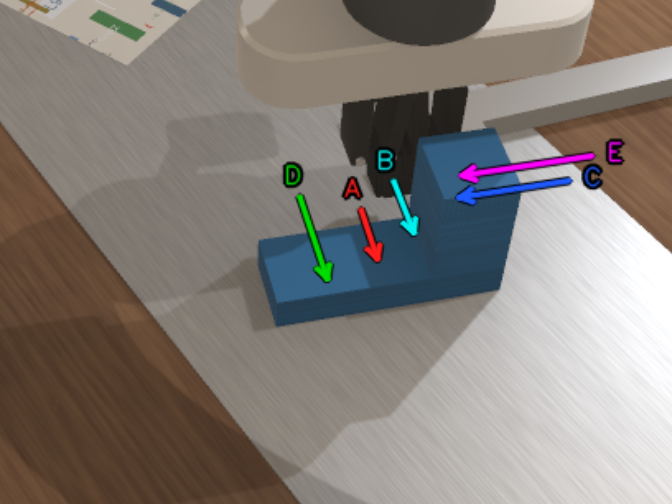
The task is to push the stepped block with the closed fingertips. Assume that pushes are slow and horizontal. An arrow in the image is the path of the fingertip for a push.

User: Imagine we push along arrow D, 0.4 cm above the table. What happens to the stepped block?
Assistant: It slides, and turns counterclockwise by about 30° (seen from above).

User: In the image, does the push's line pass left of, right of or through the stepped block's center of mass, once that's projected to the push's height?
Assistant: Left of it

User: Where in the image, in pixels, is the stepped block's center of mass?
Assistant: (420, 234)

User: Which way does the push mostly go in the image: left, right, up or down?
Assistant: down

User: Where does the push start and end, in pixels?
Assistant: From (299, 196) to (327, 279)
